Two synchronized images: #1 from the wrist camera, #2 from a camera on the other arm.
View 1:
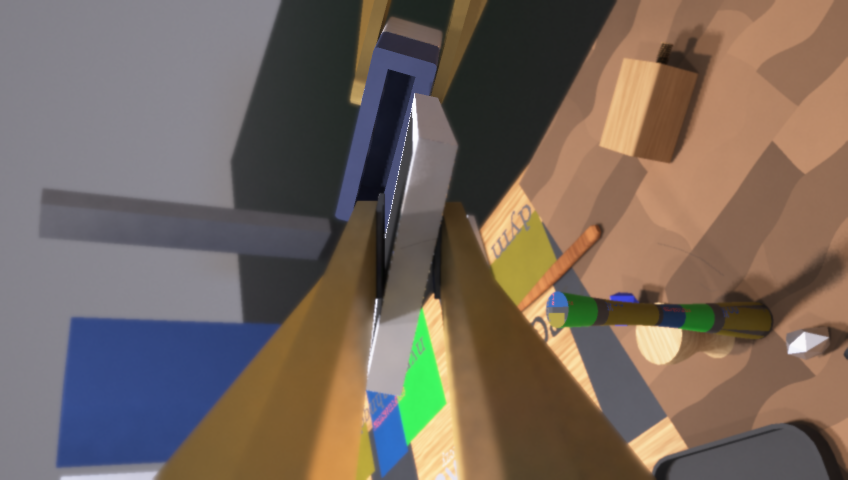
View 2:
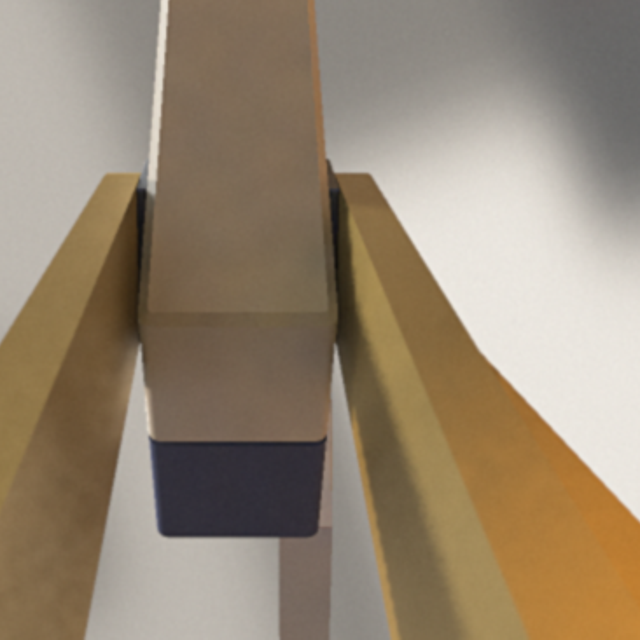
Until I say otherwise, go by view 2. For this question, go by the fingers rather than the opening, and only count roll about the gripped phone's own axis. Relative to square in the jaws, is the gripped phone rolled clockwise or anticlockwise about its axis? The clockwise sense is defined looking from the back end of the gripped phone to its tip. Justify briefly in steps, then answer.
Across its tip, its midline runs from [284, 408] to [331, 409]
Square in the fingers, that would run from [285, 405] to [331, 412]
So it's rolled about 11° clockwise
Final answer: Clockwise
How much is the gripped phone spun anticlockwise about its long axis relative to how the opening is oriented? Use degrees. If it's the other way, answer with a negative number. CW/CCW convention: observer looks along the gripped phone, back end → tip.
3
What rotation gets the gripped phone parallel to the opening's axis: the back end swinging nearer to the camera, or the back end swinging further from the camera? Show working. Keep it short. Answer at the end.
Tip at [308, 408]
30 mm back along its center line: [306, 546]
If it were straight, that would be at [301, 509]
The difference has a component of 38.9 px nearer to the camera
At about 5.08 px/mm, that's 38.9 / 5.08 = 7.7 mm
Its back end leans asin(7.7 / 30) = 15° that way, so its tip points further from the camera
Final answer: Further
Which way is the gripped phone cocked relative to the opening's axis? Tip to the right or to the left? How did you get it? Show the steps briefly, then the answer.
Tip at [308, 408]
30 mm back along its center line: [306, 546]
If it were straight, that would be at [301, 509]
The difference has a component of 5.4 px to the right
At about 5.77 px/mm, that's 5.4 / 5.77 = 0.9 mm
Its back end leans asin(0.9 / 30) = 2° that way, so its tip points to the left
Final answer: Left
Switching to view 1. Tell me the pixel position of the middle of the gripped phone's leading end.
[409, 174]
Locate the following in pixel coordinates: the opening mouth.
[382, 146]
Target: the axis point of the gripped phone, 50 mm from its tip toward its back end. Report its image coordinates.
[409, 211]
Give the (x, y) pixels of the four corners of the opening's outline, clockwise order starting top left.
[387, 68], [415, 76], [378, 215], [353, 208]
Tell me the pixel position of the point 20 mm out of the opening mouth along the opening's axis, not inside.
[375, 170]
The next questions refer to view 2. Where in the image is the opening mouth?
[237, 341]
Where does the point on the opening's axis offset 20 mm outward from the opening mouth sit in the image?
[237, 420]
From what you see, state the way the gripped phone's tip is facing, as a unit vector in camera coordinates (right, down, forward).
[-0.02, -0.86, -0.51]
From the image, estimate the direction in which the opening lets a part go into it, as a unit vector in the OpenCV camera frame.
[0.00, -0.70, -0.71]
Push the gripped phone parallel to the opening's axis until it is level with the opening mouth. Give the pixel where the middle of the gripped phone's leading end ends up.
[312, 343]
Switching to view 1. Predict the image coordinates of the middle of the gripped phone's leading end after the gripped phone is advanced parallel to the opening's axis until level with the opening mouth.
[413, 154]
